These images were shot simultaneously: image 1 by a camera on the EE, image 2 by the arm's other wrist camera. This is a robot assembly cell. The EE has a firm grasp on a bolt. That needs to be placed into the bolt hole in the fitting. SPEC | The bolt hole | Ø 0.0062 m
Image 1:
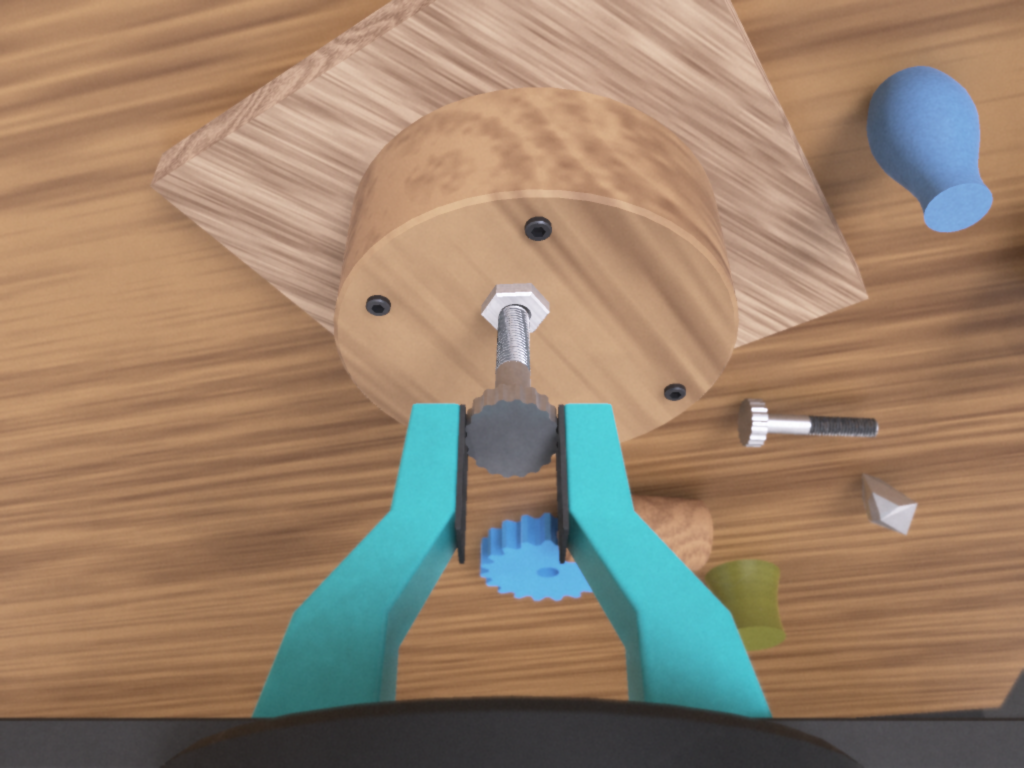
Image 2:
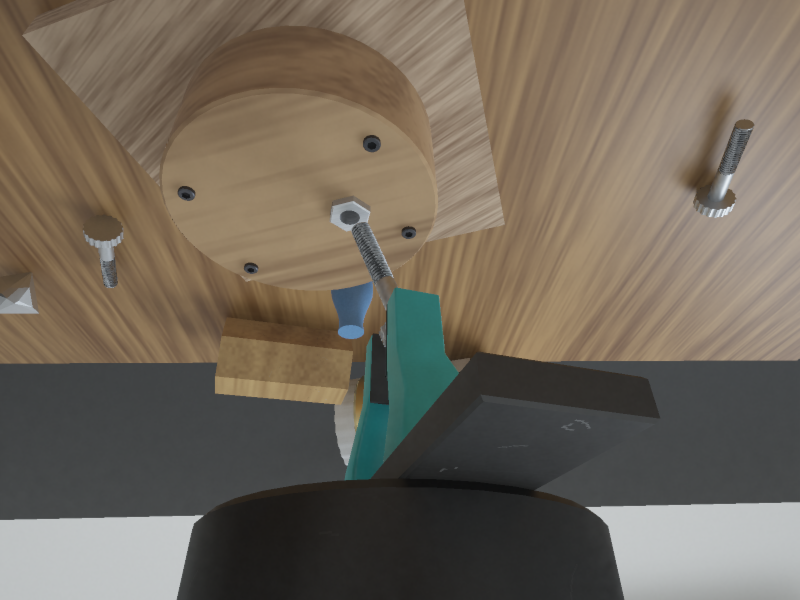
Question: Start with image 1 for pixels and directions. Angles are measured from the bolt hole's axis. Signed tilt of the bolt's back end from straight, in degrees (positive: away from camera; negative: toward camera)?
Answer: -21°
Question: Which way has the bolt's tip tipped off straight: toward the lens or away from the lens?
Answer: Away from the lens, by 21°.
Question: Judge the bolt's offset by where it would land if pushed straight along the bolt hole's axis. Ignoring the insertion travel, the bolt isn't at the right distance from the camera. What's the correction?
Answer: Move it farther from the camera.
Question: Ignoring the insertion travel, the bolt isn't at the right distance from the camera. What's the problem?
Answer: It's too close to the camera.
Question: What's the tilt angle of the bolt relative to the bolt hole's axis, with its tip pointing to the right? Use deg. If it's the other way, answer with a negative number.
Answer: 0
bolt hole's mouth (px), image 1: (515, 314)
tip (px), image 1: (513, 318)
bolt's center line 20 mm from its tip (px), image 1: (512, 373)
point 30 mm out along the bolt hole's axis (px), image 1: (515, 444)
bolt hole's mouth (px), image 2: (349, 217)
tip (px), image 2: (360, 228)
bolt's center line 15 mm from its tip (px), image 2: (377, 266)
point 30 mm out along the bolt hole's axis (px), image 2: (347, 297)
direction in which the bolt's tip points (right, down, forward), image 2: [-0.37, -0.81, 0.45]
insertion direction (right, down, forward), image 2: [-0.03, -0.82, 0.58]
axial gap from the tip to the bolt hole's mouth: 3.9 mm
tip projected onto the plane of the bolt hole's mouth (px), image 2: (360, 218)
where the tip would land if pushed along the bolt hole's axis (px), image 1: (513, 303)
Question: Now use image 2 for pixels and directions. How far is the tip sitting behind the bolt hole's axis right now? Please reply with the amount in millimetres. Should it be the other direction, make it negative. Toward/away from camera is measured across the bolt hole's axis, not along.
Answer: 0.3
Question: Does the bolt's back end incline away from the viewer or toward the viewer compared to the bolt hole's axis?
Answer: away
